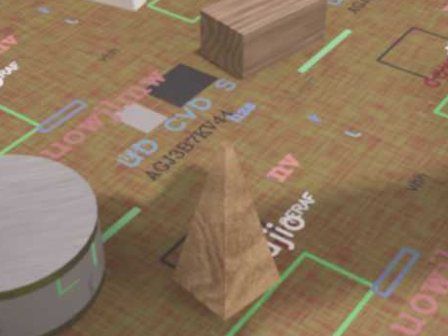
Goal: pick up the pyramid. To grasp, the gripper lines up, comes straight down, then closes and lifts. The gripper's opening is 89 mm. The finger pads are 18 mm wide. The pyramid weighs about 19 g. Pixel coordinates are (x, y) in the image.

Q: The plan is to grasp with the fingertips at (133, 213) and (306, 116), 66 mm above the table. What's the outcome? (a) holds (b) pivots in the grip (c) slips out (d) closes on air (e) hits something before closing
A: a
